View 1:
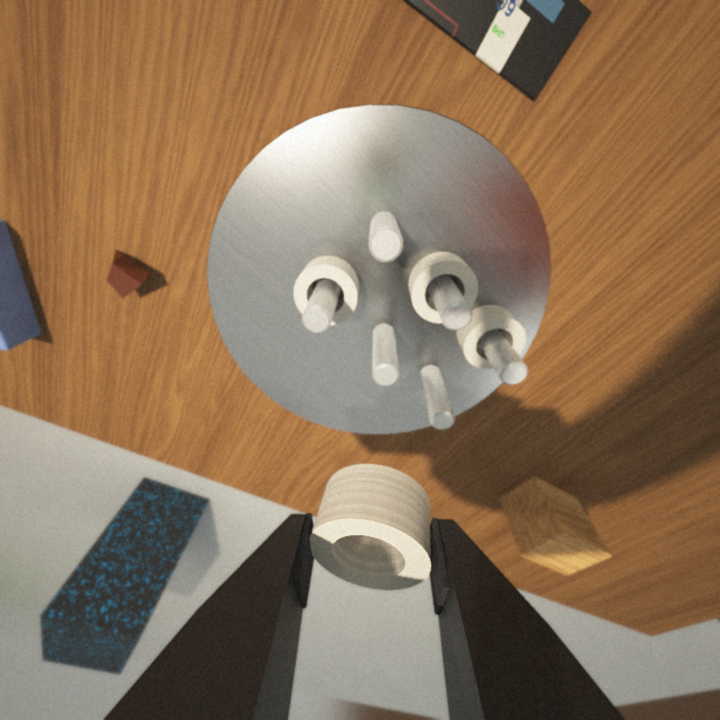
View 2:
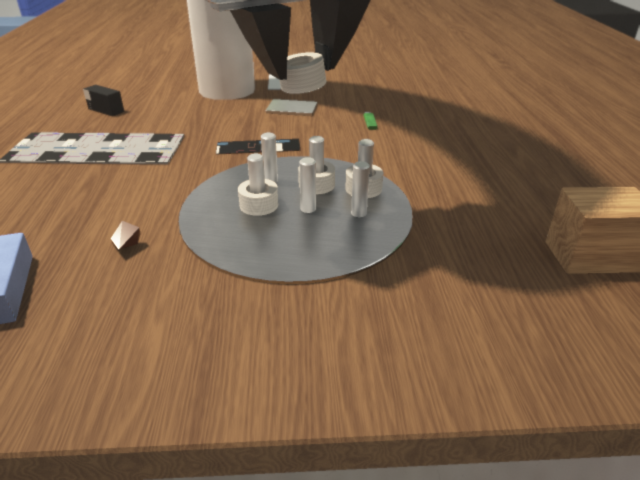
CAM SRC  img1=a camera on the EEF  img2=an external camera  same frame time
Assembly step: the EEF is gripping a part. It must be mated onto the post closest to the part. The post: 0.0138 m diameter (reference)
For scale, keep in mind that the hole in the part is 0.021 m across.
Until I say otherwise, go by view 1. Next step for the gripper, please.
Swing the part's rear end 8° to the right and 3° further from the camera, pivoting on its leading end. Move the part 4.9 mm to the right and 3.4 mm nearer to the camera. Then guide it straight on.
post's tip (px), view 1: [385, 376]
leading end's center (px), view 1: [376, 500]
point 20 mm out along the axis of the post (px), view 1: [386, 402]
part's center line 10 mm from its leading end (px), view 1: [372, 529]
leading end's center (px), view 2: [303, 84]
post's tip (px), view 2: [307, 160]
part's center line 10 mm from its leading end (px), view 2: [301, 71]
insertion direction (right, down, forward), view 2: [0.00, 0.82, 0.57]
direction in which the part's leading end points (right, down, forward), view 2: [0.14, 0.79, 0.59]
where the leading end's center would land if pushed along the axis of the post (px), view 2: [305, 163]
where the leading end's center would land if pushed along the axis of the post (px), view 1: [376, 381]
